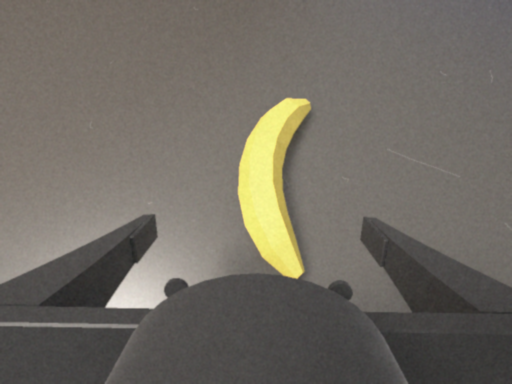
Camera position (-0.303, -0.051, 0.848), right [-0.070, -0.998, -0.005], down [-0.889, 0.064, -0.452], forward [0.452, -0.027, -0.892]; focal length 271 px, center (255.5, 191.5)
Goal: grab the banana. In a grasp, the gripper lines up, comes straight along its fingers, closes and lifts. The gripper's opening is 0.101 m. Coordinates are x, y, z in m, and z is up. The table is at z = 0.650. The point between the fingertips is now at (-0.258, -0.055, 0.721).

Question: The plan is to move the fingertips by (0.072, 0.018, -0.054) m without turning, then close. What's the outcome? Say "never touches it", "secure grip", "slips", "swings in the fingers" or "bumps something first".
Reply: secure grip

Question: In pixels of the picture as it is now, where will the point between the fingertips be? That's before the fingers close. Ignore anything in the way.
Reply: (229, 164)

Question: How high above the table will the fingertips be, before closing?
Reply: 0.017 m
